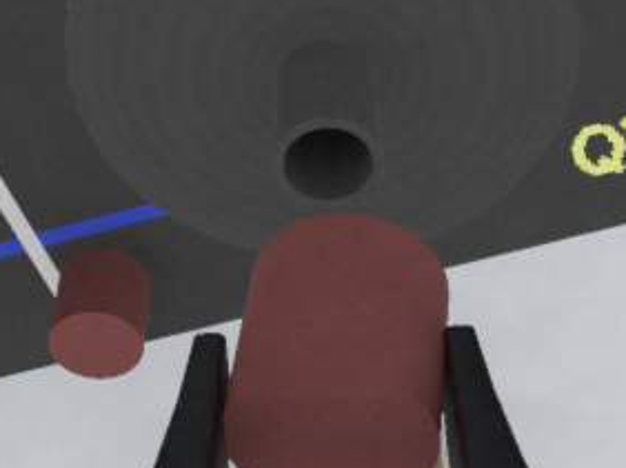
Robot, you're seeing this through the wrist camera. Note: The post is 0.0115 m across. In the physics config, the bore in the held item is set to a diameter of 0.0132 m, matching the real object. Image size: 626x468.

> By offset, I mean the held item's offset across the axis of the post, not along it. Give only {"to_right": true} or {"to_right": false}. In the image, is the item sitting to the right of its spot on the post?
{"to_right": true}
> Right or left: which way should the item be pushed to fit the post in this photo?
It should be pushed to the left.
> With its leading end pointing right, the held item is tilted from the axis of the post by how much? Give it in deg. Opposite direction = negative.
7
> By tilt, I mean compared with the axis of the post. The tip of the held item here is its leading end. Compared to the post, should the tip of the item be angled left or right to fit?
Left.
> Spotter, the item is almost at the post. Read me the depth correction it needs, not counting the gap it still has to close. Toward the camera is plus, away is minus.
-4.7 mm
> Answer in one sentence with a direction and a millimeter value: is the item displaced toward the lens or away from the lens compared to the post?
It is displaced 4.7 mm toward the lens.
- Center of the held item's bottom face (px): (350, 287)
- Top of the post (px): (328, 164)
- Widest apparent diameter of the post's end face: 110 px
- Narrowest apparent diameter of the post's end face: 87 px
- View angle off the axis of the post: 38°
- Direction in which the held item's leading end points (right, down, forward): [0.07, -0.69, 0.72]
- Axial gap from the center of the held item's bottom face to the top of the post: 24.2 mm
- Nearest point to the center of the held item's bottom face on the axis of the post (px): (332, 326)
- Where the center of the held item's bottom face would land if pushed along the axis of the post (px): (343, 127)
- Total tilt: 7°
